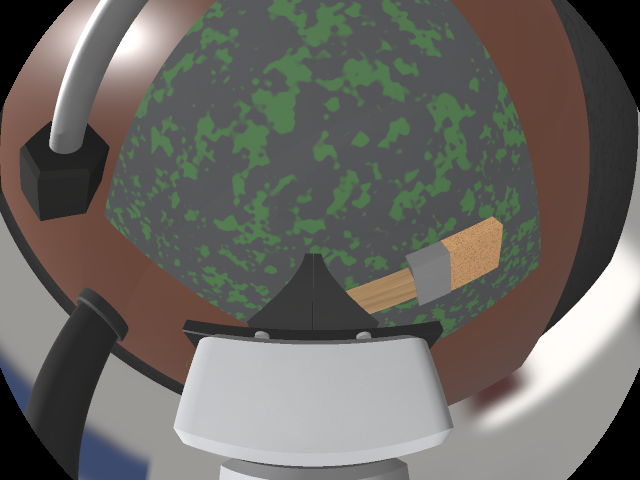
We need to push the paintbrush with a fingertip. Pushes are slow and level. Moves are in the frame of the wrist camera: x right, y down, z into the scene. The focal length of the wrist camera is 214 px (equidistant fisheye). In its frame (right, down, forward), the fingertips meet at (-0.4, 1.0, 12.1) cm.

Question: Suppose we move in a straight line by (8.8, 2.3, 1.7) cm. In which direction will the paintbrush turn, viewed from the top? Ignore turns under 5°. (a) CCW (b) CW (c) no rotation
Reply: c

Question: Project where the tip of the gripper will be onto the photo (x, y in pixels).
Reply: (435, 285)

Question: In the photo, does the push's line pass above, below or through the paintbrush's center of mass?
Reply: Through it

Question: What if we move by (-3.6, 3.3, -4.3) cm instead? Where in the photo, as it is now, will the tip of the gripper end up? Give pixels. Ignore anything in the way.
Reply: (226, 341)
